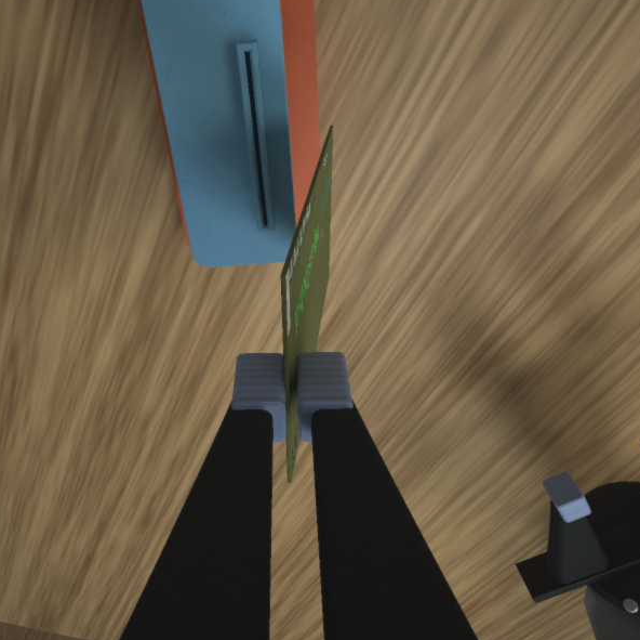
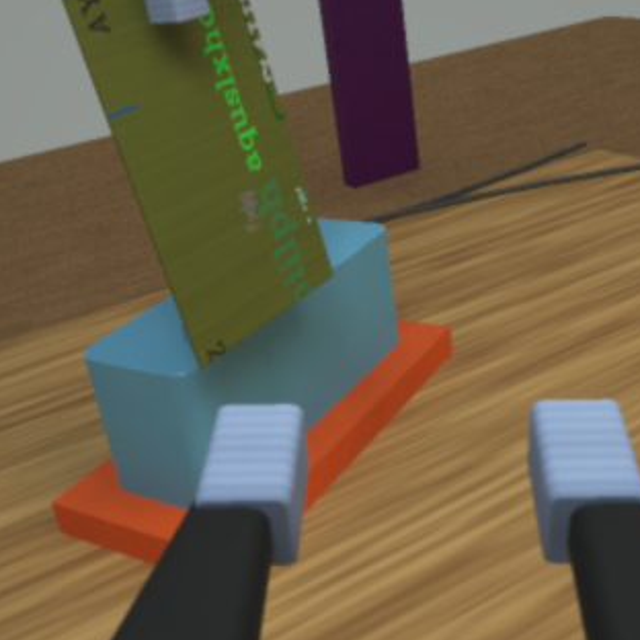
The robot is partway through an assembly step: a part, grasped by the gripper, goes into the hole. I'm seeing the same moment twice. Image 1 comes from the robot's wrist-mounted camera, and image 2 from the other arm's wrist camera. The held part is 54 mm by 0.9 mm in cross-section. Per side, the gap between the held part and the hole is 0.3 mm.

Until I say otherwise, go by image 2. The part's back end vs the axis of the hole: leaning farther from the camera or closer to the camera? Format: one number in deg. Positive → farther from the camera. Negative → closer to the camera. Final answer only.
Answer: +6

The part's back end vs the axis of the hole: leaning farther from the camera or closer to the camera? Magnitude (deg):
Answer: Farther, 6°

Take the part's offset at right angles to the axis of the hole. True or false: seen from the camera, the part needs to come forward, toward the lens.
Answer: False

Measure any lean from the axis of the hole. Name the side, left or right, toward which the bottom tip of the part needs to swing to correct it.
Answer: left

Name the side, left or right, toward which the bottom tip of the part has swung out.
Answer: right

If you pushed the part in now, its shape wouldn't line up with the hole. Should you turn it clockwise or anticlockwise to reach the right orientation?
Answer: Turn it anticlockwise.

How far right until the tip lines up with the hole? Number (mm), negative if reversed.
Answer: -2.4

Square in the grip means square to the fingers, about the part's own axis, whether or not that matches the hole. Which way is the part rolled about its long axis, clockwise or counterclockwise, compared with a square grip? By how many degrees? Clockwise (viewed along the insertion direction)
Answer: 0°
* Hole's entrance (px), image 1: [257, 147]
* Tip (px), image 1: [329, 208]
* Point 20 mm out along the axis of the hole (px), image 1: [254, 169]
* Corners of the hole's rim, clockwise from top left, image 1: [244, 55], [249, 54], [267, 224], [263, 224]
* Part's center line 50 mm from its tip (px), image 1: [310, 291]
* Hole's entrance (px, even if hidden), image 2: [256, 279]
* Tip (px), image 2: [272, 318]
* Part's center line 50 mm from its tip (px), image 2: [208, 128]
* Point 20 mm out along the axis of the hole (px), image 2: [243, 213]
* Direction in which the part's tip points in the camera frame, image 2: [0.27, 0.91, 0.31]
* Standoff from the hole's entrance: 1.1 mm
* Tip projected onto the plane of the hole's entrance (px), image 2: [273, 322]
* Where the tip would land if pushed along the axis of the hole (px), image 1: [329, 206]

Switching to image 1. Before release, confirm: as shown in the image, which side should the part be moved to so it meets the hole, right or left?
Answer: Left

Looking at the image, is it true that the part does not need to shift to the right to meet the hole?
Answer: Yes
